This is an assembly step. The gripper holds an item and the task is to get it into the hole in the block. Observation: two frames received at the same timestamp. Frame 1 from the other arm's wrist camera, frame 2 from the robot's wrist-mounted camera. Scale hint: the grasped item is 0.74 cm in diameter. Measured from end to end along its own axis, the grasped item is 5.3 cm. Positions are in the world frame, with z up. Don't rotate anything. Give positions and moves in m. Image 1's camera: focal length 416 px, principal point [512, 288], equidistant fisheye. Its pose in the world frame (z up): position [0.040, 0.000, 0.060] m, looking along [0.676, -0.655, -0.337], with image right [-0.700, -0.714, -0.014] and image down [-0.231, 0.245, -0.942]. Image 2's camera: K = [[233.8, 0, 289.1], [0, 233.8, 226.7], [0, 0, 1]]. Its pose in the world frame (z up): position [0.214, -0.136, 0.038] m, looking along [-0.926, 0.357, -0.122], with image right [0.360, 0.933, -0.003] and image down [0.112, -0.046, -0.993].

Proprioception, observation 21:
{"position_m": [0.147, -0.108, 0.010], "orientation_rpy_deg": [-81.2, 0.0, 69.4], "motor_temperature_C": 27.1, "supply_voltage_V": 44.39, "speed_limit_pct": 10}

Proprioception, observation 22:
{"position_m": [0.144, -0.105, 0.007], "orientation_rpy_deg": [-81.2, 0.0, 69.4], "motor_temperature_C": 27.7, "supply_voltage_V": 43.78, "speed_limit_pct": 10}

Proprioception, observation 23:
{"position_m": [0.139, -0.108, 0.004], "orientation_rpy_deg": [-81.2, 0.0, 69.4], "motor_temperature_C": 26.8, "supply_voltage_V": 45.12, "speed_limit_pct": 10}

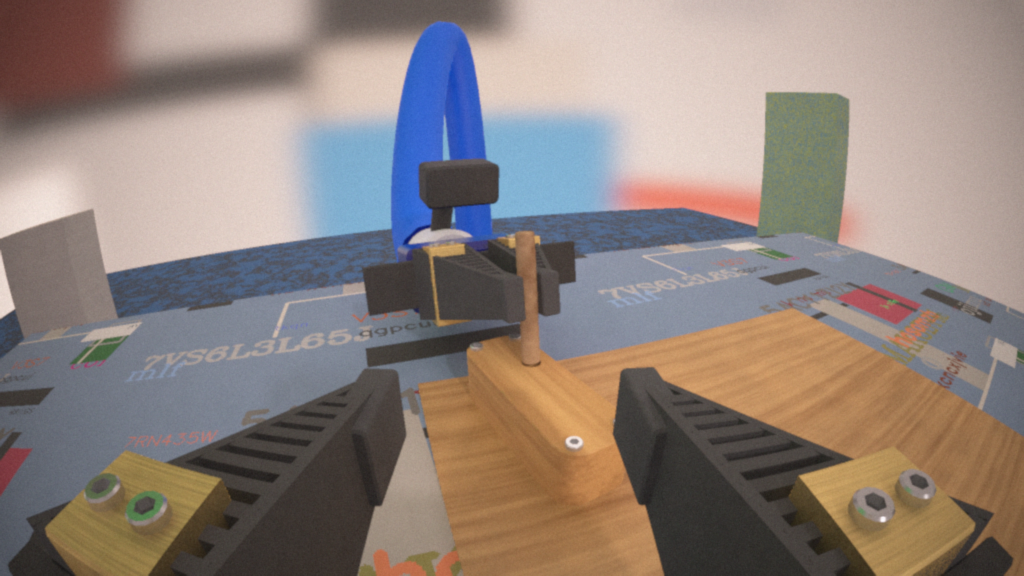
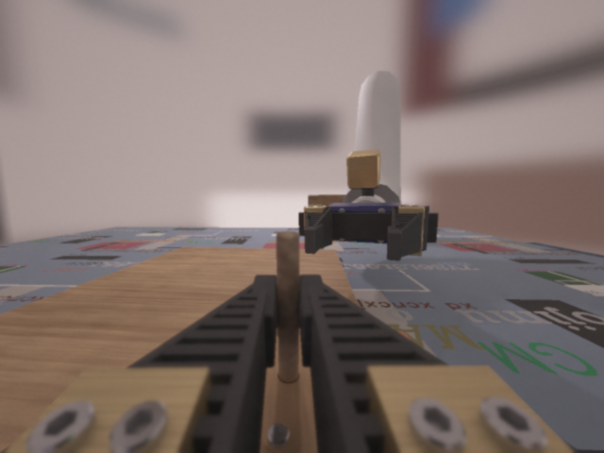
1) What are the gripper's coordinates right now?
[0.139, -0.108, 0.004]
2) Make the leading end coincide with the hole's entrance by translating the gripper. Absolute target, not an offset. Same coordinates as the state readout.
[0.139, -0.108, 0.004]
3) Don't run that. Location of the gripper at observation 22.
[0.144, -0.105, 0.007]
